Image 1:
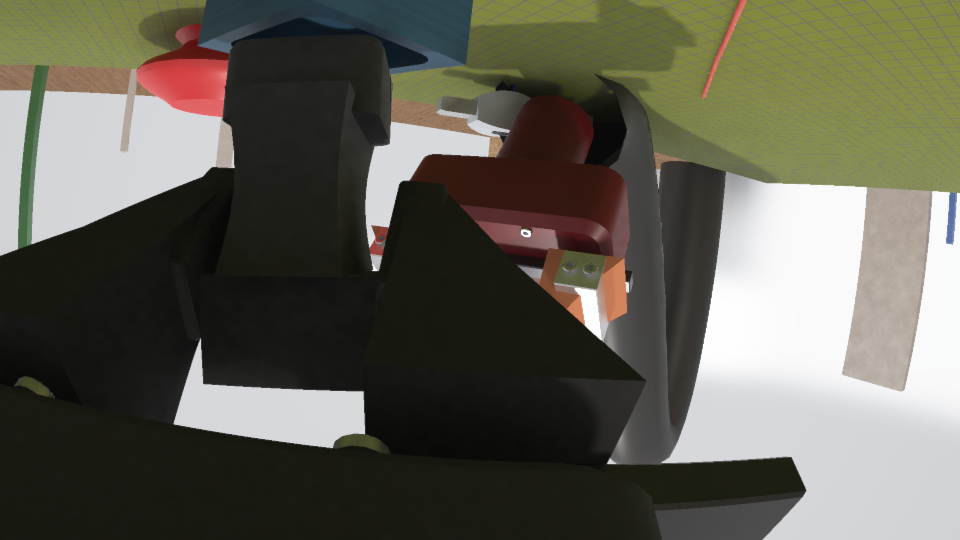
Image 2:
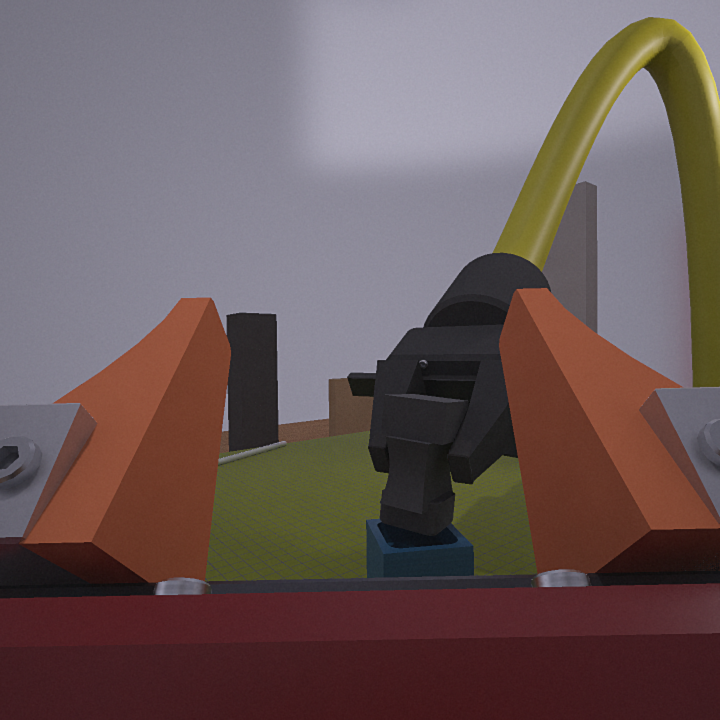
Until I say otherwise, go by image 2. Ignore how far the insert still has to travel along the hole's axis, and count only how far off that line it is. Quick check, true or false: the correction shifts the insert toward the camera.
True
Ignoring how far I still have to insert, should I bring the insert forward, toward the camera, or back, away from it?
I should bring it forward.
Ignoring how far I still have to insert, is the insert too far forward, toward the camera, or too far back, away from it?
It's too far back.
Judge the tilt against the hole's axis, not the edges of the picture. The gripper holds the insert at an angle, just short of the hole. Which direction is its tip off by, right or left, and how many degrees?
Left, 6 degrees
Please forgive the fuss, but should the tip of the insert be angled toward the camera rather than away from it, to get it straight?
No
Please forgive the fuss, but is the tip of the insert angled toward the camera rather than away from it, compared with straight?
Yes
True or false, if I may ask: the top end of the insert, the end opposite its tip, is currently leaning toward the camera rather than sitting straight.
False
